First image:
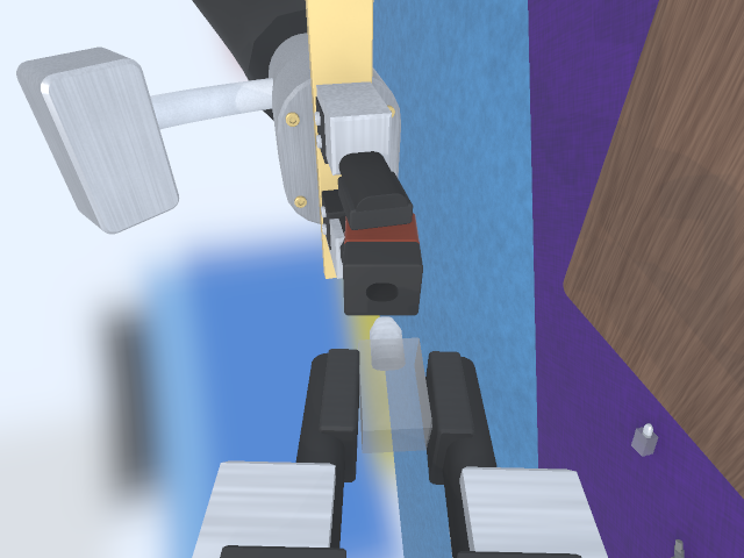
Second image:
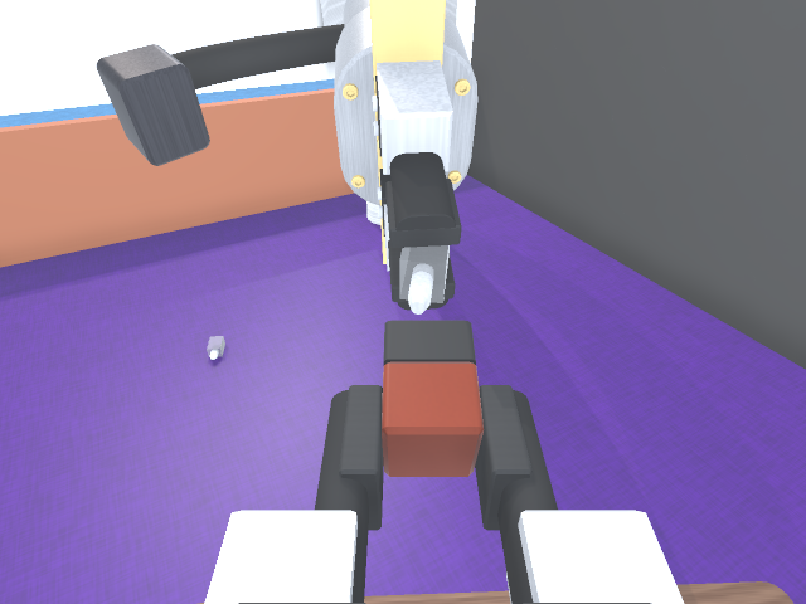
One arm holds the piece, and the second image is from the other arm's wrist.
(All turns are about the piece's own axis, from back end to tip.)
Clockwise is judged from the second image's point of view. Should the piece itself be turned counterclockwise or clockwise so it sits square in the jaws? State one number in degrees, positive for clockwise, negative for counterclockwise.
0.5
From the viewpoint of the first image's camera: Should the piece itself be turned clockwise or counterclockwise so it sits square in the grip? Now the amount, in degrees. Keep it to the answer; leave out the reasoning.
Counterclockwise, 0.5°
